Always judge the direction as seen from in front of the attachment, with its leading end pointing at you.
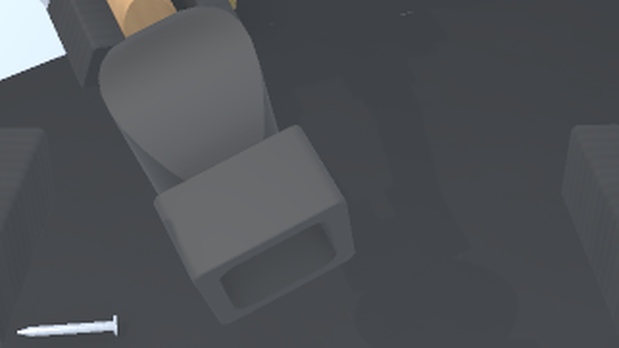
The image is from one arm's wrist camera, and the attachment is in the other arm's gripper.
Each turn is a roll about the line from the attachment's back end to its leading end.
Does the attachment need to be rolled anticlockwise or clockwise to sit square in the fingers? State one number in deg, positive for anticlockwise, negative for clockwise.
-30
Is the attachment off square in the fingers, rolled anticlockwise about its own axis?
Yes
